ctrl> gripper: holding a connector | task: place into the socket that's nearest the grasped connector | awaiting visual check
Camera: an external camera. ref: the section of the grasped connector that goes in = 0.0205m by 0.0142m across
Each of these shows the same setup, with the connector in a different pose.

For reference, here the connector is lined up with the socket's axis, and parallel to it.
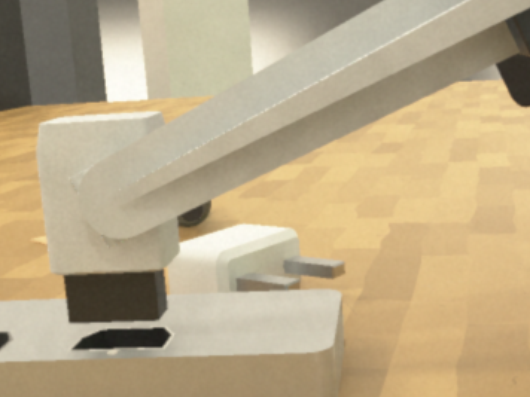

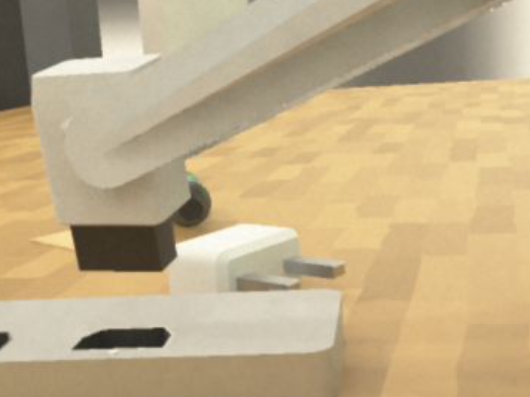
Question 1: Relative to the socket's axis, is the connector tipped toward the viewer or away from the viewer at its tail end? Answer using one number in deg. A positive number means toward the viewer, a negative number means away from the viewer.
8
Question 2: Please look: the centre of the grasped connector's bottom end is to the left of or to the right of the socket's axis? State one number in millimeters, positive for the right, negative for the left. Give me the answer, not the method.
4
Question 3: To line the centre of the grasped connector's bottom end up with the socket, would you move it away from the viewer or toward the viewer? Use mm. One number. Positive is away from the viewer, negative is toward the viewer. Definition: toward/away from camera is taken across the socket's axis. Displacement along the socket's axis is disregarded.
-1
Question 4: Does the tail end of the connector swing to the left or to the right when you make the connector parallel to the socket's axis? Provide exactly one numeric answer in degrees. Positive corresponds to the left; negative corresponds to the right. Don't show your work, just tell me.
-5
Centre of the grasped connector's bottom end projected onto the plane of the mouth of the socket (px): (142, 335)

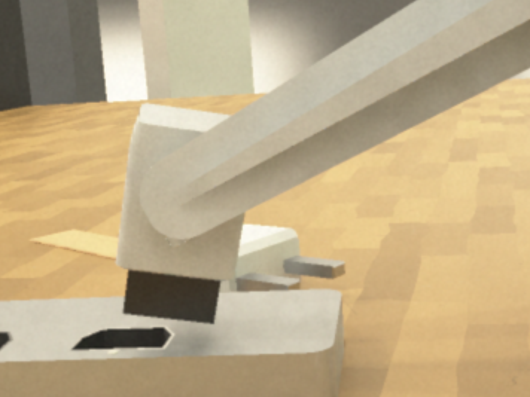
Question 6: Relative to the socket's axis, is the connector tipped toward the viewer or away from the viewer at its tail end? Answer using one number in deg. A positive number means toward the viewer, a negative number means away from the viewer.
12
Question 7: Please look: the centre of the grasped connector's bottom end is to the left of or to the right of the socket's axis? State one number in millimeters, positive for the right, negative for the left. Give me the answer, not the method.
11
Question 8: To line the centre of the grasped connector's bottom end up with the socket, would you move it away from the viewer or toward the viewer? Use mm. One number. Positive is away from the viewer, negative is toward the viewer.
-1
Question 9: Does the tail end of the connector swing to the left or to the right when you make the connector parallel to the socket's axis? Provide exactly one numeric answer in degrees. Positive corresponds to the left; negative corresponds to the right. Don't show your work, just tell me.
12
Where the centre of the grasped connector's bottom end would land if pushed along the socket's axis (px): (171, 331)
